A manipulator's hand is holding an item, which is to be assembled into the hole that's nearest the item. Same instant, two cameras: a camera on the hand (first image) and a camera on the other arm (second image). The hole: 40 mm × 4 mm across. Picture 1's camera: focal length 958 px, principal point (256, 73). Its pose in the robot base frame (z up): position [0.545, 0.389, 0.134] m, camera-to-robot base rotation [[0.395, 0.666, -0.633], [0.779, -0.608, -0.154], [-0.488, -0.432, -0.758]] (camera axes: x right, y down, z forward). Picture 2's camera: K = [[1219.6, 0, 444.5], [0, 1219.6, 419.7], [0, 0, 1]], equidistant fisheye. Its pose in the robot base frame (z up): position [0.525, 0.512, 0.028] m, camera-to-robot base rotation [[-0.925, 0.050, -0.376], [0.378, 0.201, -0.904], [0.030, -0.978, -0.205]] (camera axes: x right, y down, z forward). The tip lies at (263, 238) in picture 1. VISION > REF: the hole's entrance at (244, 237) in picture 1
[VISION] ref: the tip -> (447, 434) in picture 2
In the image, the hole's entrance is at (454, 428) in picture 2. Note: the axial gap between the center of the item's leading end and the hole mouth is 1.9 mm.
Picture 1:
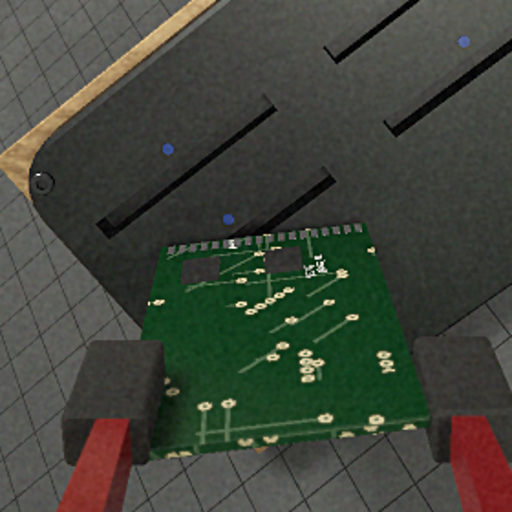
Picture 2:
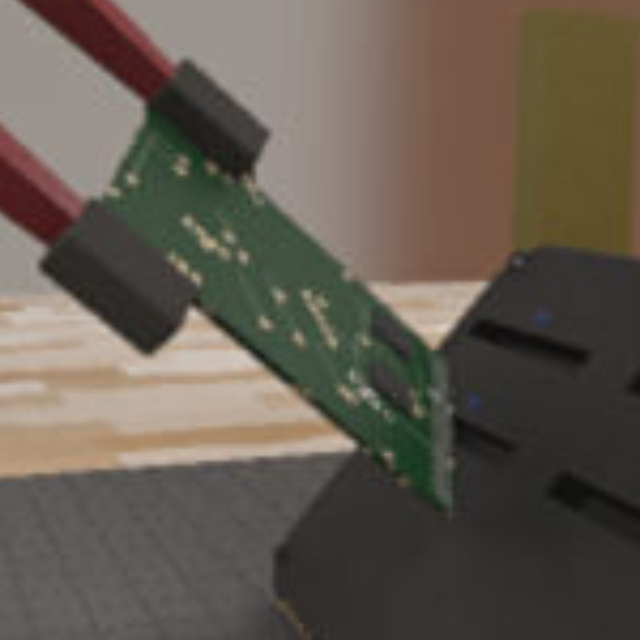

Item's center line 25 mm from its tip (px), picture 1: (266, 297)
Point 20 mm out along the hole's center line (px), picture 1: (241, 285)
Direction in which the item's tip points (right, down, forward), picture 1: [-0.01, -0.20, 0.98]
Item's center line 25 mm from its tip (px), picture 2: (330, 331)
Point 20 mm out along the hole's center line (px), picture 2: (362, 348)
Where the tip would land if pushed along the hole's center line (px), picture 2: (455, 441)
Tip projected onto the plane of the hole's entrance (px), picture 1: (263, 234)
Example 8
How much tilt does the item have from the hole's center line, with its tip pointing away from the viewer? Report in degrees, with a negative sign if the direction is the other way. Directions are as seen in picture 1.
1.6
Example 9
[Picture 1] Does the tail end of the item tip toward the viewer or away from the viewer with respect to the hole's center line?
Toward
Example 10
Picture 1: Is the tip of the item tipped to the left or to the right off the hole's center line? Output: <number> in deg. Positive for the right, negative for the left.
-1.2
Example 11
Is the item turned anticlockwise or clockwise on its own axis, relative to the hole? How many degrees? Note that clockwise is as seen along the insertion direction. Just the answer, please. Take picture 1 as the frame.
31.6° clockwise
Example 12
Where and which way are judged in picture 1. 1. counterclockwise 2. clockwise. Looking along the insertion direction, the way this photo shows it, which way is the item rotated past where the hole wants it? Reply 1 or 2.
2
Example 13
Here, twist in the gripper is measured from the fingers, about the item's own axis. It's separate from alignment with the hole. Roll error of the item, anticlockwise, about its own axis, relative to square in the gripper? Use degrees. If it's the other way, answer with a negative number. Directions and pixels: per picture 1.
5.9
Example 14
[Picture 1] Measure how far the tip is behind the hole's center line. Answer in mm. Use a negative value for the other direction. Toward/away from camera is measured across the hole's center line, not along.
-1
